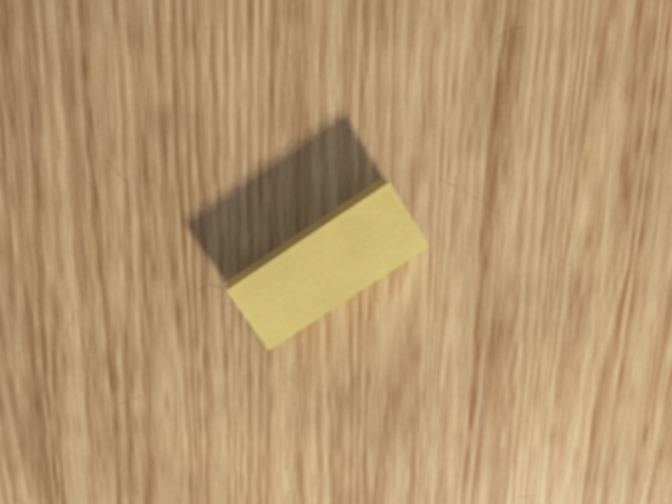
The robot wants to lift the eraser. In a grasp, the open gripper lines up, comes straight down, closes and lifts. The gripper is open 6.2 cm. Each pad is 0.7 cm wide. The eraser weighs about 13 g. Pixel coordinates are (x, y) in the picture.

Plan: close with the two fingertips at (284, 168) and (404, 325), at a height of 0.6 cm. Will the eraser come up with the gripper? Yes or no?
Yes
